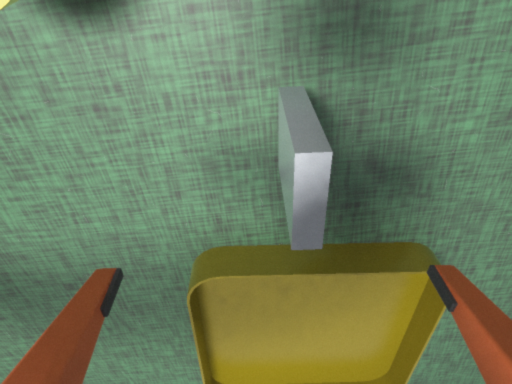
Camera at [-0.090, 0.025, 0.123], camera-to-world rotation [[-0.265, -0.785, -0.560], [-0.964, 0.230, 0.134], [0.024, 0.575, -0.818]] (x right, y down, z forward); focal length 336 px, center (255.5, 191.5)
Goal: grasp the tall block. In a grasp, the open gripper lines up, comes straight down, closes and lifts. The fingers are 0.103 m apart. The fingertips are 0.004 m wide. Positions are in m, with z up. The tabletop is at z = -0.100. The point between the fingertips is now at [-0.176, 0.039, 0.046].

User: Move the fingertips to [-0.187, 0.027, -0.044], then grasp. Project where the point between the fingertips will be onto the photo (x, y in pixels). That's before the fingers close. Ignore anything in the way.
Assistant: [290, 157]

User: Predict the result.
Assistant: It's held firmly, and lifts cleanly.

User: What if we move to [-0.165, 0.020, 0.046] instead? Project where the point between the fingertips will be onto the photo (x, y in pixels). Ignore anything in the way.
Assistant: [330, 235]

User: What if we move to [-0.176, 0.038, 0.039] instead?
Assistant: [277, 255]

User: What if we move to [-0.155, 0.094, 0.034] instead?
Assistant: [108, 237]

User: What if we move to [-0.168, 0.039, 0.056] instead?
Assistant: [273, 279]
